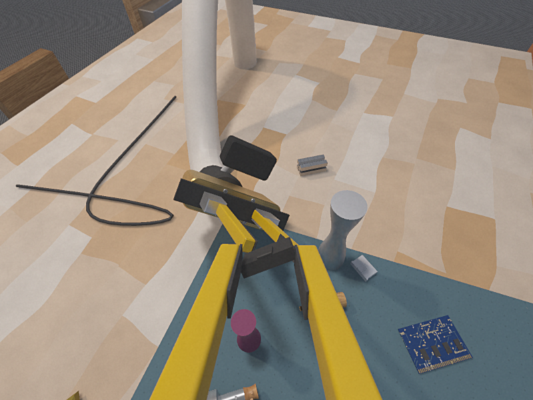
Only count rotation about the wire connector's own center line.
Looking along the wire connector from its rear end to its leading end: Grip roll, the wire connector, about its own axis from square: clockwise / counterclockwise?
Counterclockwise
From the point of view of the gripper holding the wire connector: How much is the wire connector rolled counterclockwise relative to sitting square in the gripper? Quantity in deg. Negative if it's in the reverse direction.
23
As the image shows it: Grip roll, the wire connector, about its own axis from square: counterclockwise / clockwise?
Counterclockwise
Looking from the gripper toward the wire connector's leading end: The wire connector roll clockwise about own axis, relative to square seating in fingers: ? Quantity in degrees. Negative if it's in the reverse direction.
-23
